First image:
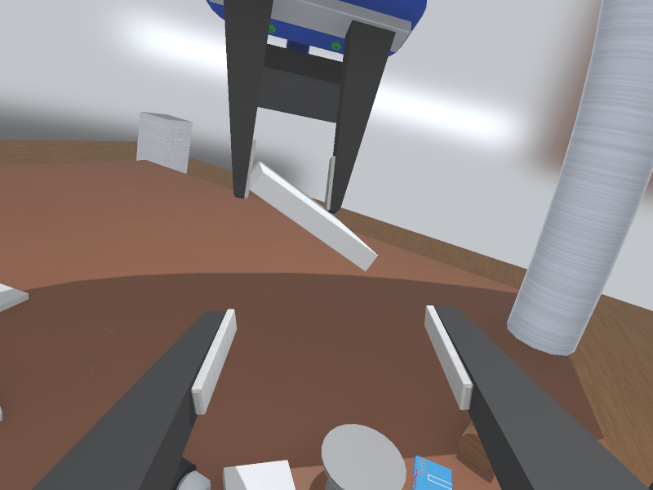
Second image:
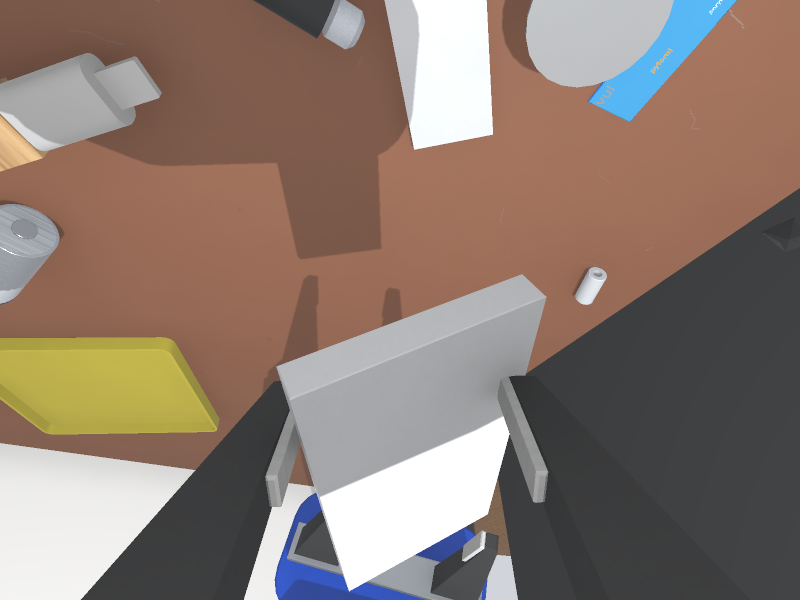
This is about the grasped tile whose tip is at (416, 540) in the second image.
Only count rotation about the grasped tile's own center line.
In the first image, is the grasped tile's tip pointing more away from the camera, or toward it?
Toward
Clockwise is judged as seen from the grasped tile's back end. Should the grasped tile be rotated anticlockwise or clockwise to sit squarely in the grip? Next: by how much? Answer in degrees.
Clockwise, 26°
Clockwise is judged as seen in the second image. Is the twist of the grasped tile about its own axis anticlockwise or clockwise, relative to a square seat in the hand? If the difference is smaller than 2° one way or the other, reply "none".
Anticlockwise
